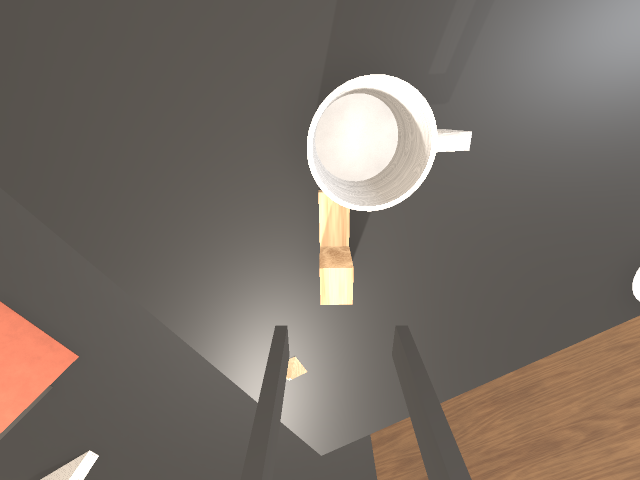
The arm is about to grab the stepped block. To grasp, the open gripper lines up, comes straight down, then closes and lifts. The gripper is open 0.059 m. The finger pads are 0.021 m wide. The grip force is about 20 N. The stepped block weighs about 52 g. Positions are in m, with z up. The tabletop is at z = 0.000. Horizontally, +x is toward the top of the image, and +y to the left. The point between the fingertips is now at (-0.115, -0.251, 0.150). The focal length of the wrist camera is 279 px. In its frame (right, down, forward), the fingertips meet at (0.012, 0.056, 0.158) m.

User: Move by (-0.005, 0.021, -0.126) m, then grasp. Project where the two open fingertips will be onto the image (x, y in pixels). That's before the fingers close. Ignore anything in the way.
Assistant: (281, 250) and (340, 250)

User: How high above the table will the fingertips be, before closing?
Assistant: 0.024 m

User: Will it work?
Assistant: No

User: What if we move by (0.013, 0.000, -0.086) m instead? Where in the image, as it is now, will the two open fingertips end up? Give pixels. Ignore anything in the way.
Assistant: (299, 251) and (370, 251)

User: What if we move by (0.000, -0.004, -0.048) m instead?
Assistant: (301, 291) and (383, 291)
